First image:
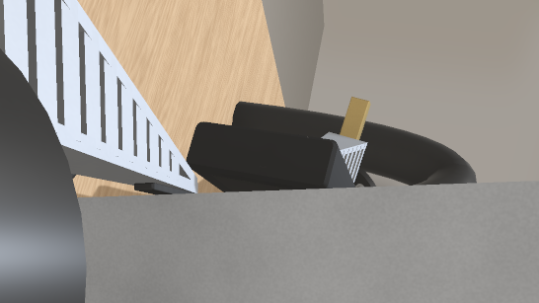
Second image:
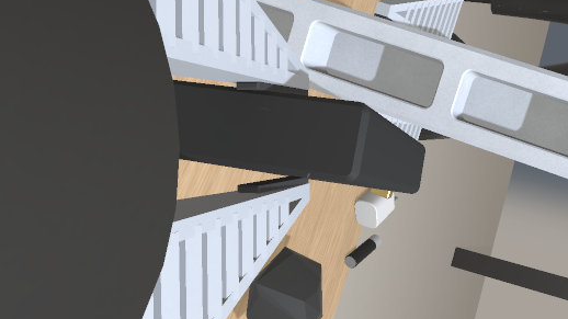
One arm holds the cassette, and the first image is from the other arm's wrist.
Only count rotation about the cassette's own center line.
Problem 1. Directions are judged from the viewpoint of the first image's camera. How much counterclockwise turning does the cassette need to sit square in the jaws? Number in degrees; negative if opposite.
-7
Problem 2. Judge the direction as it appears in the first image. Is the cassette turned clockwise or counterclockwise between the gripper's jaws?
Counterclockwise
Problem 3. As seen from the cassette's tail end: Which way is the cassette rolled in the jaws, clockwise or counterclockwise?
Clockwise
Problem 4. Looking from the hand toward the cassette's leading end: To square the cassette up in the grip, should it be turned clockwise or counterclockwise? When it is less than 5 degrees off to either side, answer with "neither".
Counterclockwise
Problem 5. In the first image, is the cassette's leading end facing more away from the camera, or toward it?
Toward
